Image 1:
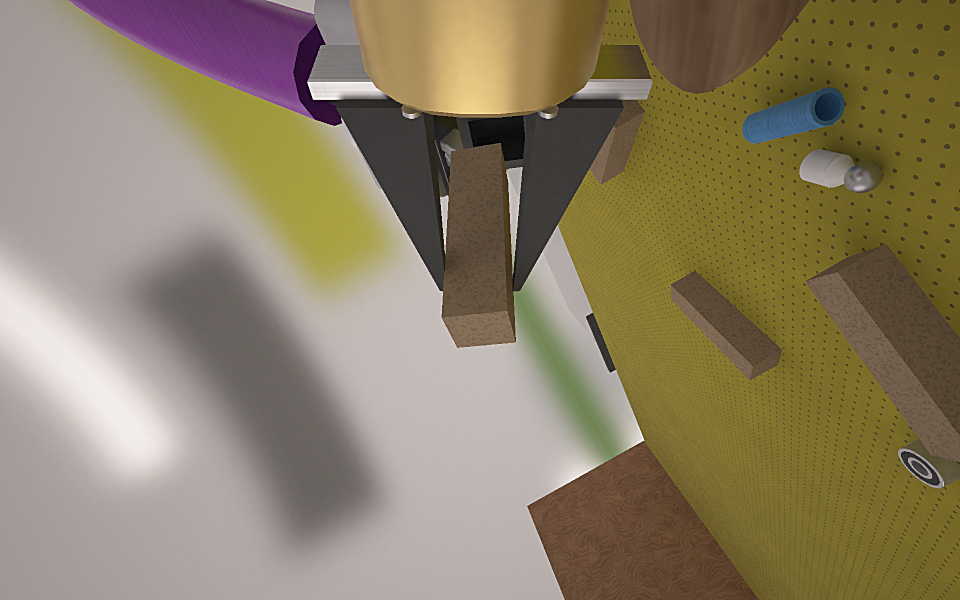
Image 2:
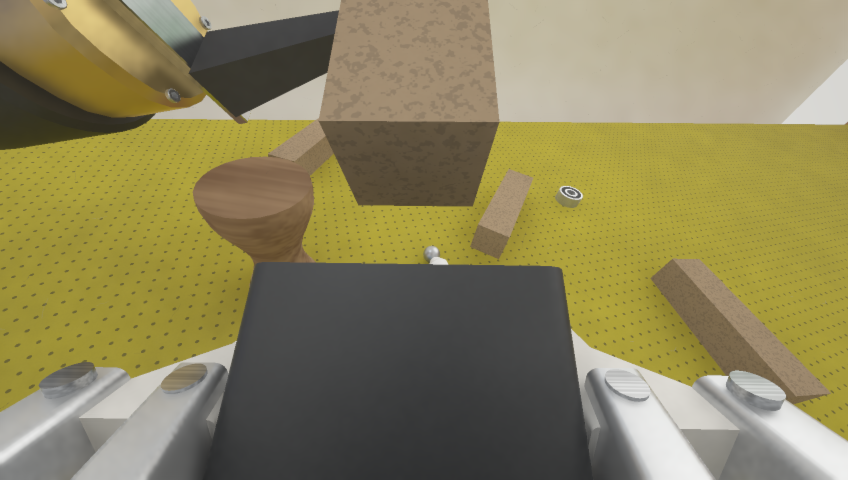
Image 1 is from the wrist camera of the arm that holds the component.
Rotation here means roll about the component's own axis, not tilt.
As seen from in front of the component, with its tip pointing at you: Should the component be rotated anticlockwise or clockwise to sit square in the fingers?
Anticlockwise

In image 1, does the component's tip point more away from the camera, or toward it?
Away

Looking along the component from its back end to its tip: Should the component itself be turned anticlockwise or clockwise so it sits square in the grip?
Clockwise

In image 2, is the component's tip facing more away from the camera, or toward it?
Toward
